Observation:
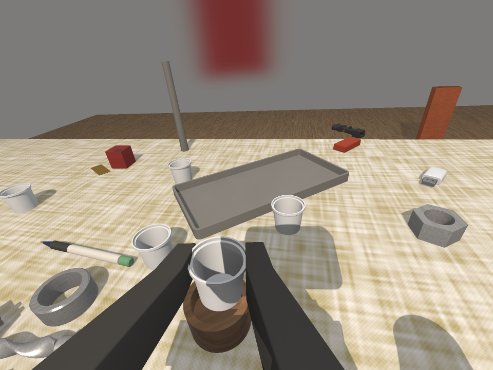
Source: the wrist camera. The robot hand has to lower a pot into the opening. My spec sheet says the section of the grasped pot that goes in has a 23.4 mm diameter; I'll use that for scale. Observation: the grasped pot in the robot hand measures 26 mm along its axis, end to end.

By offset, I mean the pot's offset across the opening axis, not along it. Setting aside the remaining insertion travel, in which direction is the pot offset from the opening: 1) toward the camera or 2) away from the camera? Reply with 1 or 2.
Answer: 1

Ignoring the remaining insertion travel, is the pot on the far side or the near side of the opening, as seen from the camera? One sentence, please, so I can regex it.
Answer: It is on the near side.

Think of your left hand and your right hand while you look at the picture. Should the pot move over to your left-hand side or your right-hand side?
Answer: It should move over to the left-hand side.

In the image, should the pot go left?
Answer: Yes

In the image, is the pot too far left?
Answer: No

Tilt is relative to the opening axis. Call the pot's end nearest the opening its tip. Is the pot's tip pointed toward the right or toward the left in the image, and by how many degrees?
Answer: Toward the left, 4.0°
